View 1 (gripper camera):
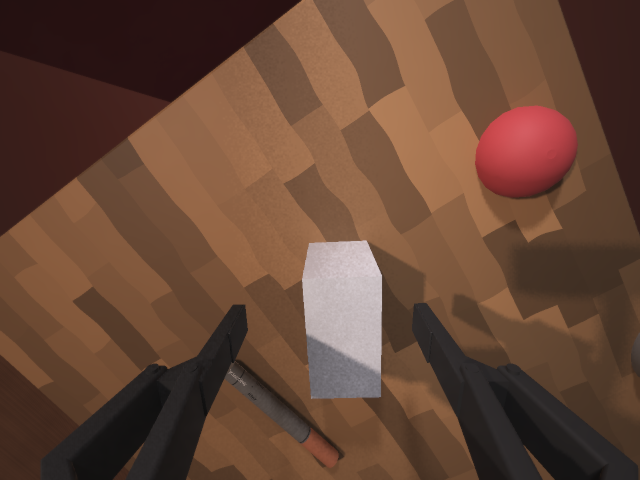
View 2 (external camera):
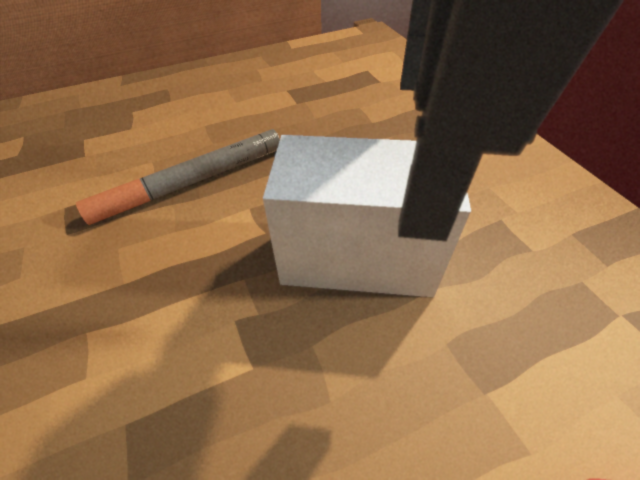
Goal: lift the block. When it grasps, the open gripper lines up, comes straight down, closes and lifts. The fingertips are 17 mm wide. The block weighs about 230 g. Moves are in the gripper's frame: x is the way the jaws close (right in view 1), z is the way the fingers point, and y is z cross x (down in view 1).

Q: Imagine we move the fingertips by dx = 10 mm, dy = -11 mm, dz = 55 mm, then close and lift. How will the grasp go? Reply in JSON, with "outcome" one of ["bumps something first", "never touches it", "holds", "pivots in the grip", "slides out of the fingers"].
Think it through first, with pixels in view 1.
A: Open fingertips: (277, 263) and (405, 262)
Their height above the table: 20 mm
Way in: clear.
The fingers overlap it by 48 mm from their tips.
Width at the pads: 44 mm
Once gripped, the pads press on it head-on.
Weight: about 230 g
Center of mass: (341, 312), 33 mm horizontally from the middle of where it's gripped
The pads can hold that.
Answer: {"outcome": "holds"}
